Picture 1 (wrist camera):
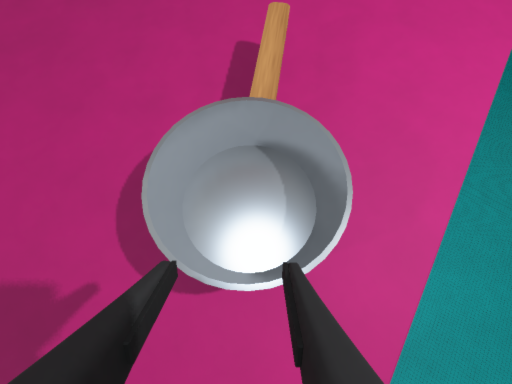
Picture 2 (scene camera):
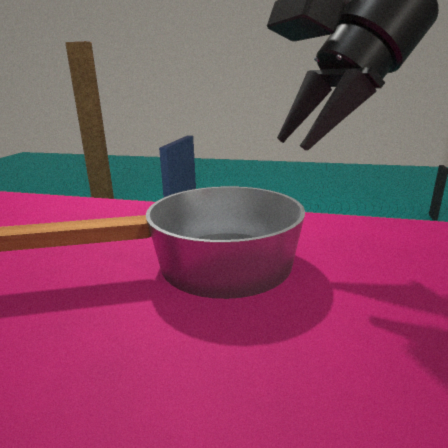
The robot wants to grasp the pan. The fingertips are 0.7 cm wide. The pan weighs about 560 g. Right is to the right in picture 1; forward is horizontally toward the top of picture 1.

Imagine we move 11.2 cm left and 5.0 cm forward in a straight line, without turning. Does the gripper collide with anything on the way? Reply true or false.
false
